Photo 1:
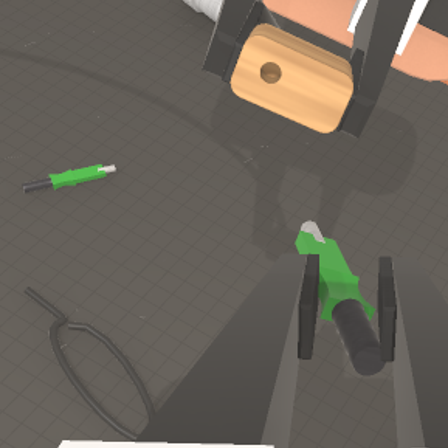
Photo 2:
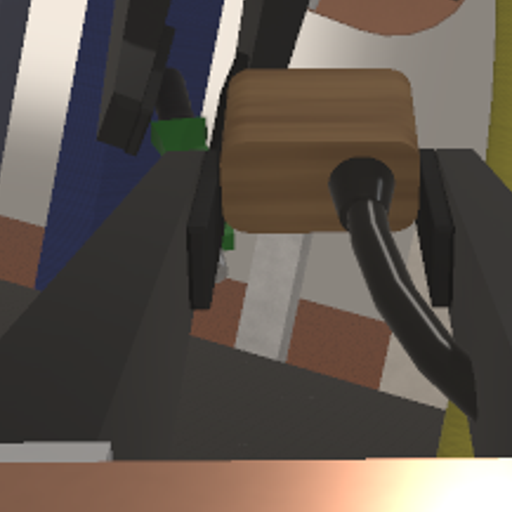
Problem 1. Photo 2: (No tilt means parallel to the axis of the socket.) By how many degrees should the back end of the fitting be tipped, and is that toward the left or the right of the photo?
13°, toward the right.
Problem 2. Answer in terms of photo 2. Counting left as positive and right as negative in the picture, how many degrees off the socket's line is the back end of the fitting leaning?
13°
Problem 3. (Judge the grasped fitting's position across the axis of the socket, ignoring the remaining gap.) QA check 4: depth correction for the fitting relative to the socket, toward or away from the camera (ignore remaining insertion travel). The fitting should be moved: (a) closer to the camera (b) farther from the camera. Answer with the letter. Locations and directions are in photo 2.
a
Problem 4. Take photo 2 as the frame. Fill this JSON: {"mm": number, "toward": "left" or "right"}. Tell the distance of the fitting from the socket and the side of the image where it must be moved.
{"mm": 17.2, "toward": "right"}
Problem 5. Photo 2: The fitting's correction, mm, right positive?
17.2 mm
